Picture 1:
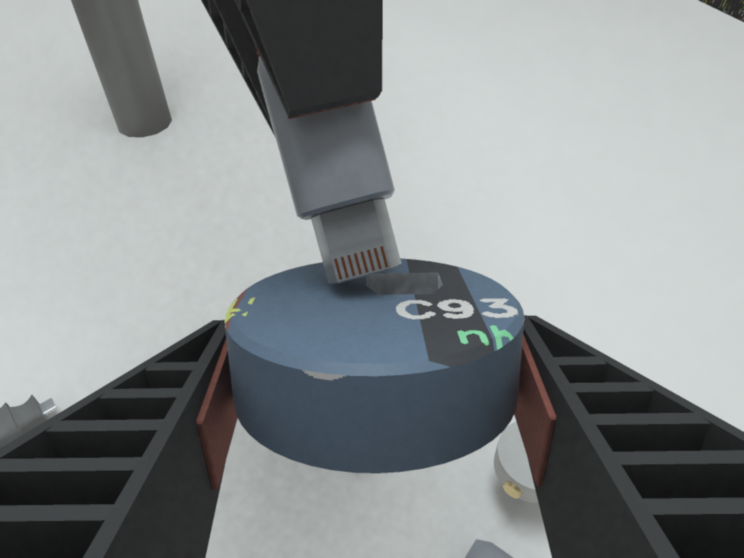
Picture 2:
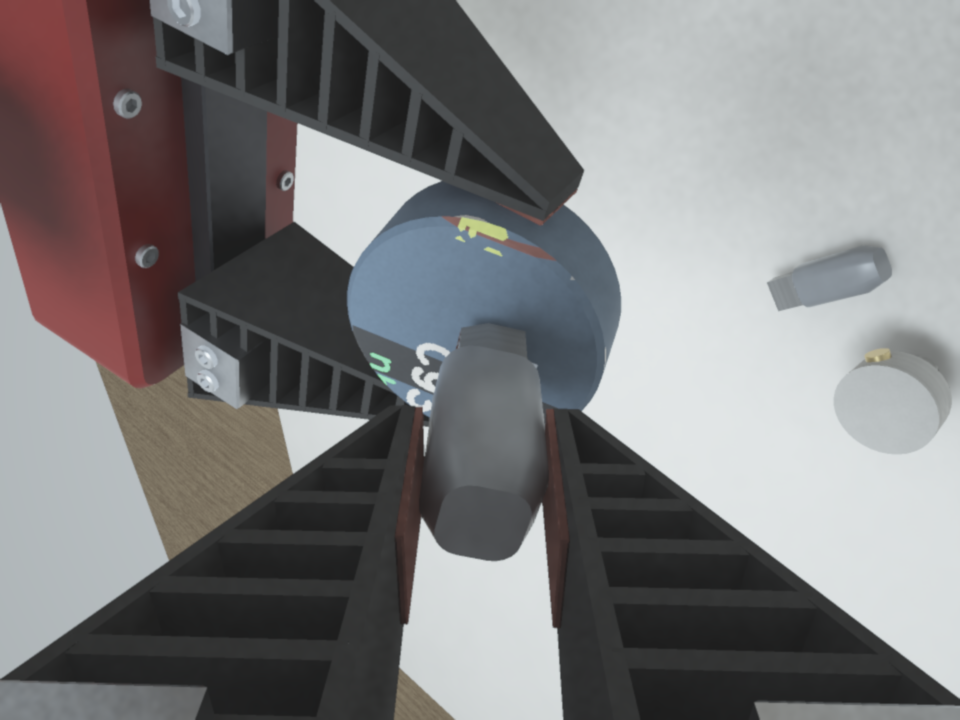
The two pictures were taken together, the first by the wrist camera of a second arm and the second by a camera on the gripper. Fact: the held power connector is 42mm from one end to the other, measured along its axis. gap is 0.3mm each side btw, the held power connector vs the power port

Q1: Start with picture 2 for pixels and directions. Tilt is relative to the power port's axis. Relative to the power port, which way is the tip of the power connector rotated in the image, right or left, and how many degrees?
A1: Left, 13 degrees
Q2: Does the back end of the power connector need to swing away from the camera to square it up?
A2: Yes
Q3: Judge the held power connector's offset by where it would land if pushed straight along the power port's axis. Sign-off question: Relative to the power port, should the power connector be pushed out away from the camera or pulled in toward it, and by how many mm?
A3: Out away from the camera, 6 mm
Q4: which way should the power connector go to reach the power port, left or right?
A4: right
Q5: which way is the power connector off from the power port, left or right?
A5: left
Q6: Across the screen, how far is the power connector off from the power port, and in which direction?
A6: 4 mm to the left
